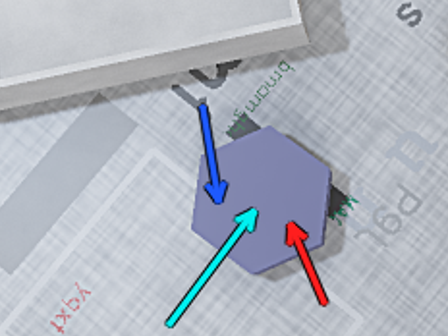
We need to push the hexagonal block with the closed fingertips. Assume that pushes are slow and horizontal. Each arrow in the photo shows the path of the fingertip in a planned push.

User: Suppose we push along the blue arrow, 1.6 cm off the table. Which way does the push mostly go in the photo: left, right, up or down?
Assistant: down

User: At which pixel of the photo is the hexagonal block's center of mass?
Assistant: (263, 200)

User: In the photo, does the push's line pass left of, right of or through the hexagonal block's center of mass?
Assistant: Left of it

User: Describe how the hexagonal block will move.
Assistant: It slides, and turns counterclockwise by about 20° (seen from above).
